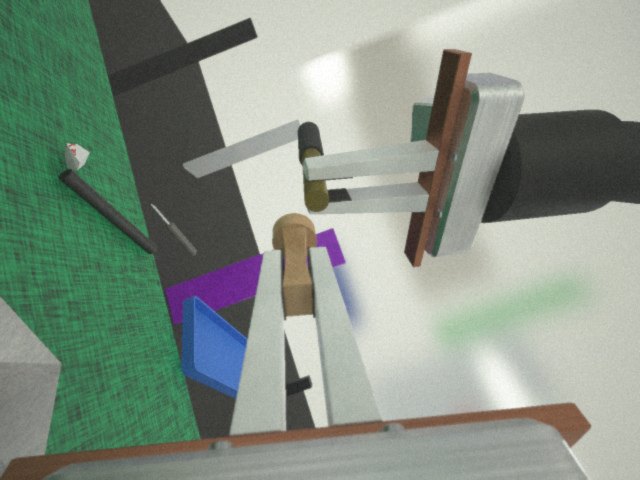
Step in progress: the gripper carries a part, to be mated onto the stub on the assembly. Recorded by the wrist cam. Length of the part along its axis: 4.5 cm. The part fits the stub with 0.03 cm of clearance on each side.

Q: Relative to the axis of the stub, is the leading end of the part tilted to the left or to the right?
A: left
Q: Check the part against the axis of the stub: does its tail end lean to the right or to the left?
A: right
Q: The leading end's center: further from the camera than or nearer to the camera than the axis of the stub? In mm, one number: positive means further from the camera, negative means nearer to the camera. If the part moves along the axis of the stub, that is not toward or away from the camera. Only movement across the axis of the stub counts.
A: 3.8
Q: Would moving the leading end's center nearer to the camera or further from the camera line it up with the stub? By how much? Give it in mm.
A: nearer, 3.8 mm
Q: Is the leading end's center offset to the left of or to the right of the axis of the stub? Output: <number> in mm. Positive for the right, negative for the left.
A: -12.0
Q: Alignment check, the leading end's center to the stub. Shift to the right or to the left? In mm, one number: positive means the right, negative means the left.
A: 12.0
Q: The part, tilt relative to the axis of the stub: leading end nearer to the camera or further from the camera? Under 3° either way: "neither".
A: neither
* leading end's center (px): [293, 231]
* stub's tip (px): [316, 201]
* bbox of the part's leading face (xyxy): [272, 212, 314, 248]
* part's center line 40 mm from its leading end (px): [297, 290]
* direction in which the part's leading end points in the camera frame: [-0.09, -0.58, 0.81]
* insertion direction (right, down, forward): [-0.05, -0.60, 0.80]
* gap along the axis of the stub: 20.1 mm
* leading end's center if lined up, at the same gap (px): [319, 222]
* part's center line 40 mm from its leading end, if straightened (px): [294, 292]
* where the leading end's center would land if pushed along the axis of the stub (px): [293, 209]
